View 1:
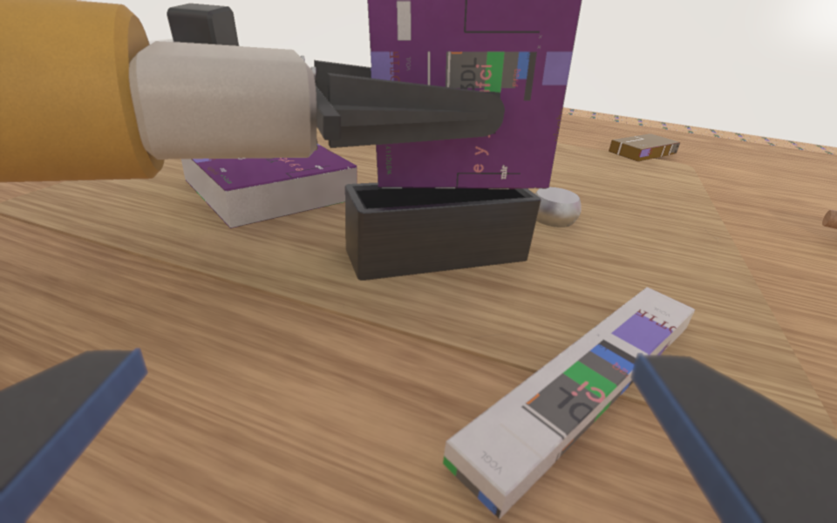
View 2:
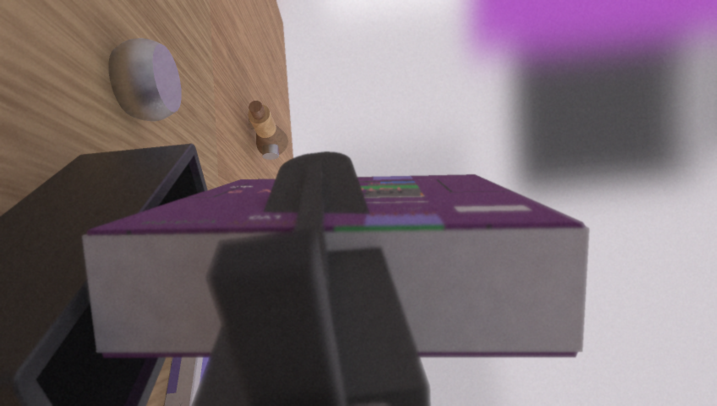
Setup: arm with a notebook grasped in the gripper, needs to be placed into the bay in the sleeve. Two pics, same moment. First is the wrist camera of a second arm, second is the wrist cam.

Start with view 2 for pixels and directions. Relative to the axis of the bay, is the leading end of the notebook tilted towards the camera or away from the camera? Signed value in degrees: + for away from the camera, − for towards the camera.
3

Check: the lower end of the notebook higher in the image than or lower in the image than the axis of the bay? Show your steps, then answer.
Leading end at x=190, y=239, bay at x=161, y=272
Gap along the axis ≈ 5.2 mm
Pushed straight in, it lands at x=171, y=241
Its miss has a component of 30.6 px up in the image
Scale that way ≈ 3.82 px/mm
Offset = 30.6 / 3.82 = 8.0 mm
Answer: Higher

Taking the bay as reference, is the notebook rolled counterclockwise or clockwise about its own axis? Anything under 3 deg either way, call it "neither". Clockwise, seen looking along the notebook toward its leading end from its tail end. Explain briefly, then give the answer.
Across its leading end, its midline runs from x=187, y=199 to x=194, y=277
Matched to the bay, that would run from x=181, y=204 to x=199, y=270
So it's rolled about 20° clockwise
Answer: Clockwise

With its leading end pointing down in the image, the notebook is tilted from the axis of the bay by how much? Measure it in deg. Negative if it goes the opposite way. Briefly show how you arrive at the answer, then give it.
Leading end at x=190, y=239
50 mm back along its center line: x=374, y=236
If it were straight, that would be at x=373, y=220
The difference has a component of 16.0 px down in the image
At about 3.73 px/mm, that's 16.0 / 3.73 = 4.3 mm
Its tail end leans asin(4.3 / 50) = 5° that way, so its leading end points up in the image
Answer: -5

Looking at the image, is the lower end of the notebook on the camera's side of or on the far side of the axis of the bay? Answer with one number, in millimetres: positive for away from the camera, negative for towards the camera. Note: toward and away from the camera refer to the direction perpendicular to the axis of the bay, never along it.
7.1

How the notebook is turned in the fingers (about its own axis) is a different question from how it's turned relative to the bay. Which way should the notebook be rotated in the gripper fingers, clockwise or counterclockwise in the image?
Counterclockwise

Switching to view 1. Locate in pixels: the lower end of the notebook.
x=461, y=179

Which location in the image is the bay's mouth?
x=444, y=191

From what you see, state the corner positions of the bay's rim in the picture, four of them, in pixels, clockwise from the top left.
x=356, y=187, x=506, y=179, x=529, y=196, x=367, y=207

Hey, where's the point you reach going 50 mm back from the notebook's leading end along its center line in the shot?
x=467, y=76

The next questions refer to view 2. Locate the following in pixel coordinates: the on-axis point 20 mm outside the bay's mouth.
x=240, y=264

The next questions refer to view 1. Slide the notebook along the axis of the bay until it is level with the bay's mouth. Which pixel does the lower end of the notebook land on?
x=460, y=188
